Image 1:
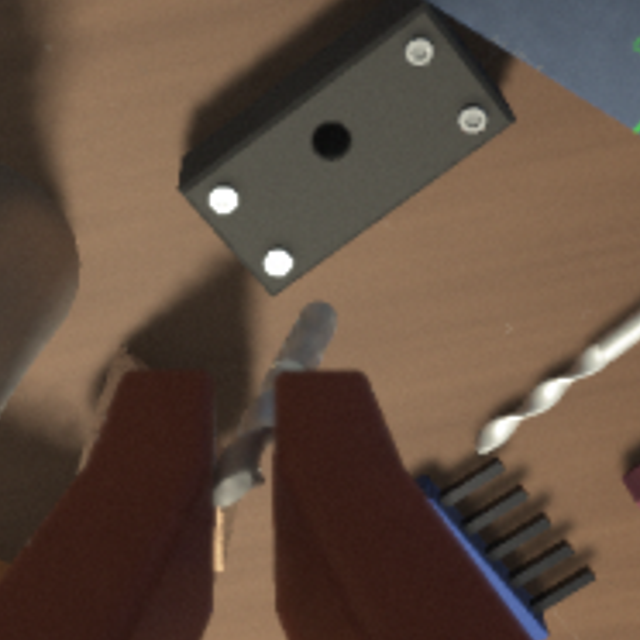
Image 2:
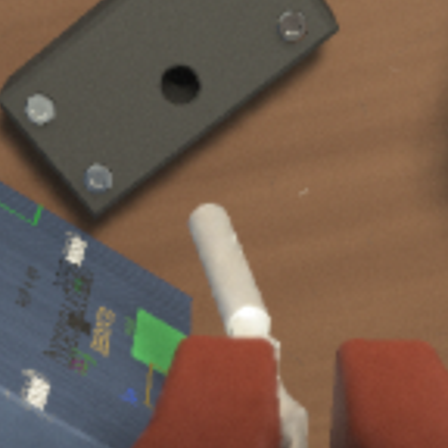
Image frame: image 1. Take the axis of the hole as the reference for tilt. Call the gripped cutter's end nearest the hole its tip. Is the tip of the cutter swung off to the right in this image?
Yes.
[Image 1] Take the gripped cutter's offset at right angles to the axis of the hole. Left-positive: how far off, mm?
5.1 mm
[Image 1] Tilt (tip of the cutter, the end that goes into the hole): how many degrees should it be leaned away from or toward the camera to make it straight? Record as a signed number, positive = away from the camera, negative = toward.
-11°
